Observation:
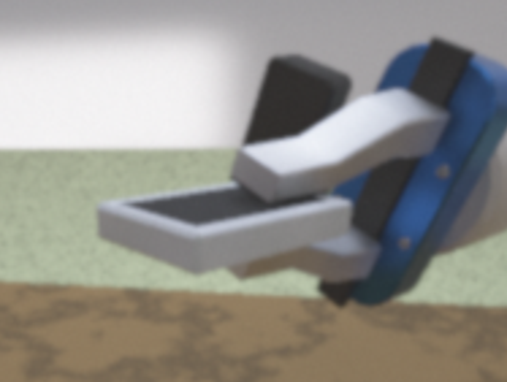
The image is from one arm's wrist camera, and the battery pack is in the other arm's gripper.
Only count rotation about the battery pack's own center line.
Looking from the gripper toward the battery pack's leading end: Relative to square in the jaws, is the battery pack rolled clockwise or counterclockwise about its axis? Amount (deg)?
19 degrees clockwise
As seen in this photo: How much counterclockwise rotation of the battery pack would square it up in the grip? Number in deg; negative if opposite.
-19
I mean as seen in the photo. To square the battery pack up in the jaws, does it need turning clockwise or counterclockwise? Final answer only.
clockwise
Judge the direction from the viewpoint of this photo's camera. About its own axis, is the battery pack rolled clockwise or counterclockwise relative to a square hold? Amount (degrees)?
19 degrees counterclockwise
